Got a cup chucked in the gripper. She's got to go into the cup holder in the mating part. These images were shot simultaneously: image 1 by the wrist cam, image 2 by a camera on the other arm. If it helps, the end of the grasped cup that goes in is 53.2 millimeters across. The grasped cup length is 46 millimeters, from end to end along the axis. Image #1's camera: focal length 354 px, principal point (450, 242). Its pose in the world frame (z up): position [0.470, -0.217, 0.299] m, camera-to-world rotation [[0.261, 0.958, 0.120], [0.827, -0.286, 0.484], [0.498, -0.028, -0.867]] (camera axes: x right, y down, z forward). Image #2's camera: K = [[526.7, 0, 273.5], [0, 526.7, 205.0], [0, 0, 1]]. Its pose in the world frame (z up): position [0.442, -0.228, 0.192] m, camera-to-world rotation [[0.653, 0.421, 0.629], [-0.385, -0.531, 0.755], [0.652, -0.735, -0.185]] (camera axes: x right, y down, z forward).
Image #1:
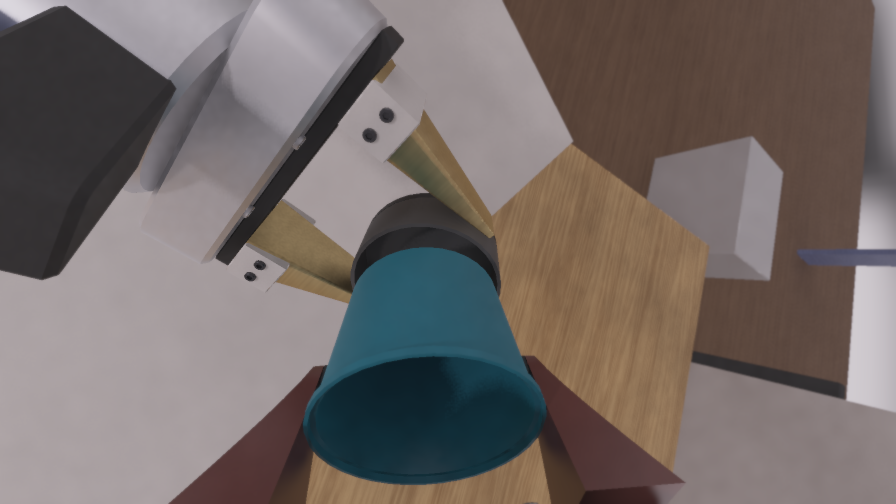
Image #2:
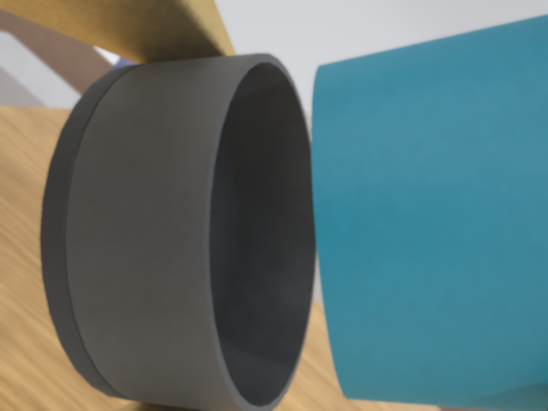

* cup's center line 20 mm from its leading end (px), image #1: (426, 350)
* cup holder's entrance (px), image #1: (425, 287)
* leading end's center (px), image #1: (425, 306)
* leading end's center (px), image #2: (339, 228)
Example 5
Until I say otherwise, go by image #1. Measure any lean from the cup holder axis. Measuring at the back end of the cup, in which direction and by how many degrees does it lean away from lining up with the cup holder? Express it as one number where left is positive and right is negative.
-7°
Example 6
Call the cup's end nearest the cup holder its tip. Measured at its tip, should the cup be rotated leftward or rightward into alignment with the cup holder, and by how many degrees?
Rightward, 7°
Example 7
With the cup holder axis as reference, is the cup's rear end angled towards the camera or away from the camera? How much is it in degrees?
1° towards
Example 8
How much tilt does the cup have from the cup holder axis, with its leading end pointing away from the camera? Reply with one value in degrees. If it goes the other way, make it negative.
+1
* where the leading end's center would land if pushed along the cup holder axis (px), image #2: (279, 227)
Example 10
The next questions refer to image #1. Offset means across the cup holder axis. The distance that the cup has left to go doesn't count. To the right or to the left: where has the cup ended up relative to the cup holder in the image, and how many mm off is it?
To the right, 0.9 mm
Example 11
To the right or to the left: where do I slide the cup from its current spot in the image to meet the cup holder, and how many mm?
To the left, 0.9 mm
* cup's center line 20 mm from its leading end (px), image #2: (465, 219)
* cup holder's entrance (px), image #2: (278, 231)
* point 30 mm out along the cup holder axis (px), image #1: (416, 349)
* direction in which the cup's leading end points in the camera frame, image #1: [-0.08, -0.56, 0.83]
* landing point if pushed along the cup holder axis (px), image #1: (427, 287)
